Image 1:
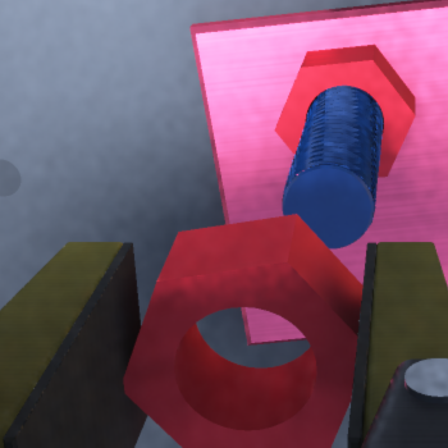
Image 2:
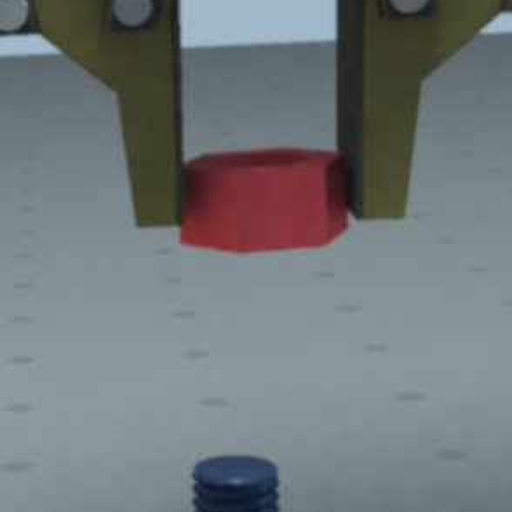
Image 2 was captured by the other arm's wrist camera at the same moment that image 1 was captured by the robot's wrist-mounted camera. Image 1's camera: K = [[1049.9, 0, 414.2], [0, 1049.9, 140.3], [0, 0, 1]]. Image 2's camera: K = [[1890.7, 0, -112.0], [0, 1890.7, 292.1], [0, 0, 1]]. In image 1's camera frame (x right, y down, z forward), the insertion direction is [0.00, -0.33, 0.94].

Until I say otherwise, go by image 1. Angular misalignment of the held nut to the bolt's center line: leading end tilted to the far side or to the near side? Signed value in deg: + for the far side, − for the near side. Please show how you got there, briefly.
Leading end at (258,312)
10 mm back along its center line: (245,369)
If it were straight, that would be at (242,368)
The difference has a component of 0.1 px to the far side
At about 10.0 px/mm, that's 0.1 / 10.0 = 0.0 mm
Its tail end leans asin(0.0 / 10) = 0° that way
Answer: 0
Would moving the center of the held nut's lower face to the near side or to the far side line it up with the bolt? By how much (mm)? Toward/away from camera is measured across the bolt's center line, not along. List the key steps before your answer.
Image 1: leading end at (258,312), bolt at (327,208)
Image 2: leading end at (264,237), bolt at (235,467)
Let g be the gap along the axis, d the offset away from image 1's camera, and s the offset to the right in image 1
s ≈ -4.6 mm
In image 1 it looks 10.9 mm out along the axis: 0.4 g + 0.92 d + 0.04 s = 10.9
In image 2 it looks 29.7 mm out along the axis: 0.95 g + 0.3 d + 0.05 s = 29.7
Solving: g = 32.1 mm, d = -1.9 mm
Answer: 1.9 mm to the far side
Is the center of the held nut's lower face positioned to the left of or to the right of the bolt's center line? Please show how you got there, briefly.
Leading end at (258,312), bolt at (327,208)
Gap along the axis ≈ 32.0 mm
Pushed straight on, it lands at (294,187)
Its miss has a component of 36.9 px left
Scale that way ≈ 8.03 px/mm
Offset = 36.9 / 8.03 = 4.6 mm
Answer: Left
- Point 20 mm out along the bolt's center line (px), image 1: (313,281)
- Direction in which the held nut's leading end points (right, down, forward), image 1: [-0.03, -0.34, 0.94]
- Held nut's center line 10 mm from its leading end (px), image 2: (261,161)
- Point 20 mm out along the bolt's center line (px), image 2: (232,323)
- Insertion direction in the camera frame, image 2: [0.05, 0.98, 0.21]
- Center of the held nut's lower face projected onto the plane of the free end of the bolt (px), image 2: (267,473)
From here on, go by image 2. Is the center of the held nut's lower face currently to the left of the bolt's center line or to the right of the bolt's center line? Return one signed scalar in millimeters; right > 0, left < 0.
4.2
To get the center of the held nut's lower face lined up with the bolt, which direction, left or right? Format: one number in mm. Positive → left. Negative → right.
4.2
